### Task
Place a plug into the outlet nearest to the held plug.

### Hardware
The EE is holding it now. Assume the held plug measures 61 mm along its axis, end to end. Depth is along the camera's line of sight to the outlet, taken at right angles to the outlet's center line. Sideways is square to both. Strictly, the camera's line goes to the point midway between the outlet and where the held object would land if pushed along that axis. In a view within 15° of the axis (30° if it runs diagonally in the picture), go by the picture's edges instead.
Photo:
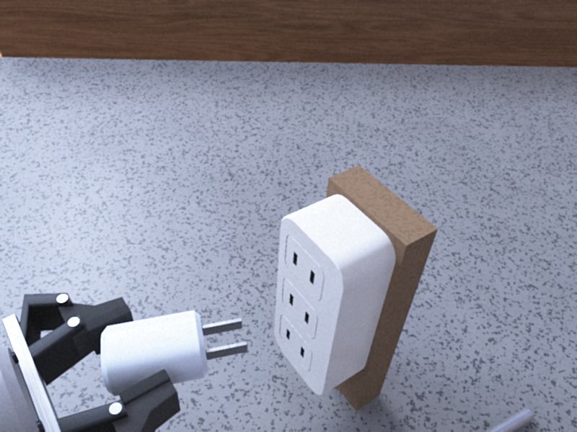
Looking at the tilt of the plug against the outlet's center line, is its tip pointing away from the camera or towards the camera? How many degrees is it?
Towards, 11.8°
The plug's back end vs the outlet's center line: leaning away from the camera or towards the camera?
Away
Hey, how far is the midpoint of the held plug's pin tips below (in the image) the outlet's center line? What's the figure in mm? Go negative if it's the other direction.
-1.3
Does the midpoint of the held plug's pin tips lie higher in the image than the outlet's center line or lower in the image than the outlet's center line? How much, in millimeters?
Higher, 1.3 mm
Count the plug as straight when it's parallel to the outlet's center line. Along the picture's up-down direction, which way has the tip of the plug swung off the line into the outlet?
Downward
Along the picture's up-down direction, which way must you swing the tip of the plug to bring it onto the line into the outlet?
Upward
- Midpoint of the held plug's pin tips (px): [244, 334]
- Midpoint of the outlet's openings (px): [299, 308]
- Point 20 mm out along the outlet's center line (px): [264, 327]
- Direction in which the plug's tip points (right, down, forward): [0.97, -0.15, 0.20]
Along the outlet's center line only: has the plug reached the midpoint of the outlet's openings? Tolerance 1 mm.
No
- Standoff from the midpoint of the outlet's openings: 29.6 mm
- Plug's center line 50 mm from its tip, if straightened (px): [141, 390]
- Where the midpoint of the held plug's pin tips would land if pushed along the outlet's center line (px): [297, 306]
